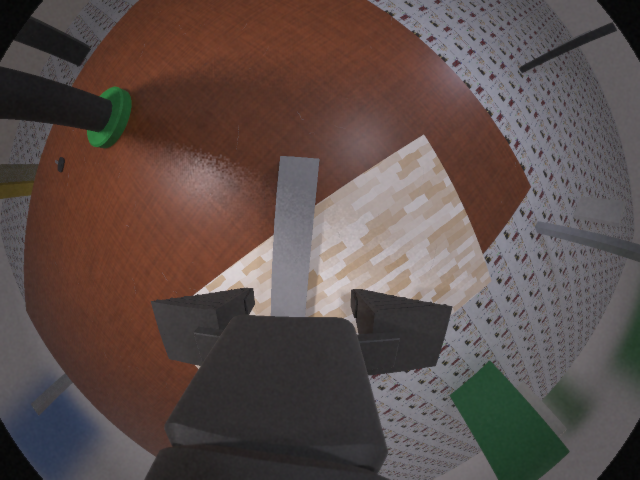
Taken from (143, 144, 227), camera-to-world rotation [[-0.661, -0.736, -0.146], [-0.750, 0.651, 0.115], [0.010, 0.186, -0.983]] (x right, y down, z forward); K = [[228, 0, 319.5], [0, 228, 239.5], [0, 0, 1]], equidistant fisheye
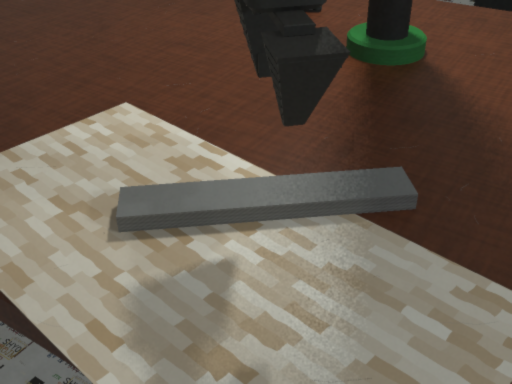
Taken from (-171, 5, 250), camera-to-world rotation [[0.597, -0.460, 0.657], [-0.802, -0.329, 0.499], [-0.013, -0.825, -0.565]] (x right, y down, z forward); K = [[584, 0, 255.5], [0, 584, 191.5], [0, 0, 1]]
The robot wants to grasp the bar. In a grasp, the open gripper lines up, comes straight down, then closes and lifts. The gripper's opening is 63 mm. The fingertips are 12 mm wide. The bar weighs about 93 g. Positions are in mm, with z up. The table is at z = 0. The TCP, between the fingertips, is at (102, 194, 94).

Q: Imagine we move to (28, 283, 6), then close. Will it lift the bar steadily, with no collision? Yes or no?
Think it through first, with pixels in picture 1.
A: Open fingertips: (268, 350) and (320, 351)
Their height above the table: 6 mm
Way in: clear.
The fingers overlap it by 7 mm from their tips.
They meet a corner or a slope.
That's too steep for friction to hold.
Answer: No
